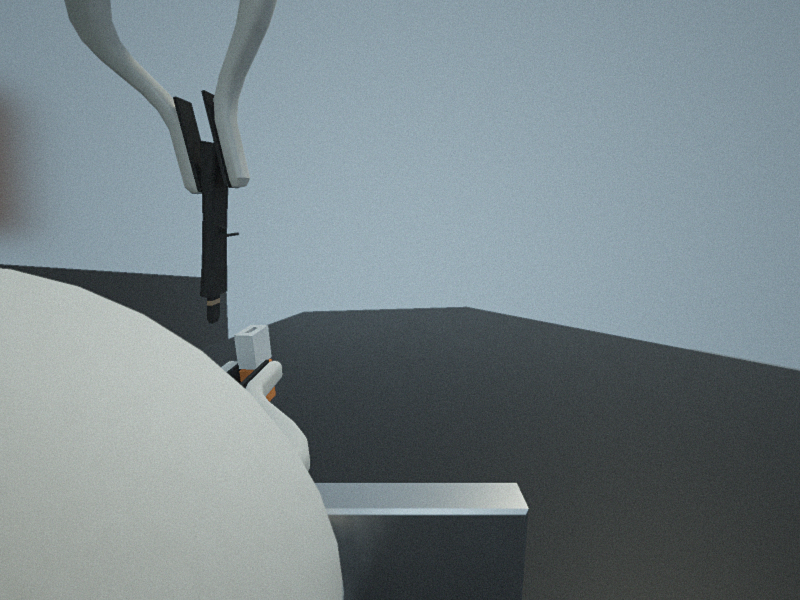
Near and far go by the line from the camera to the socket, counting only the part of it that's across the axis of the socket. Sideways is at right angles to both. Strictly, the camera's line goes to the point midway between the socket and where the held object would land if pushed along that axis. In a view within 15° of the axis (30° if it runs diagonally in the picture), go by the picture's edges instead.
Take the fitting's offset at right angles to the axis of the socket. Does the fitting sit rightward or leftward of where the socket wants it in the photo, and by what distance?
Leftward, 11 mm

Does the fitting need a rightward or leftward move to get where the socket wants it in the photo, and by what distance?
Rightward, 11 mm

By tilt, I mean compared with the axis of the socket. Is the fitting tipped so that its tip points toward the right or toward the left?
Its tip points toward the left.

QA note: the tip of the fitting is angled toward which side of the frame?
Left

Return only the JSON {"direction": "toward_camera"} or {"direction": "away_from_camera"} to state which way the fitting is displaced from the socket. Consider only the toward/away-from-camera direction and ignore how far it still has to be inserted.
{"direction": "away_from_camera"}

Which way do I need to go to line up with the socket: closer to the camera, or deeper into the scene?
Closer to the camera.

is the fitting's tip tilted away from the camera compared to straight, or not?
yes

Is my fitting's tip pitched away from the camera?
Yes.

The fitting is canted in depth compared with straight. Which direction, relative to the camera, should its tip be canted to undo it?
Toward the camera
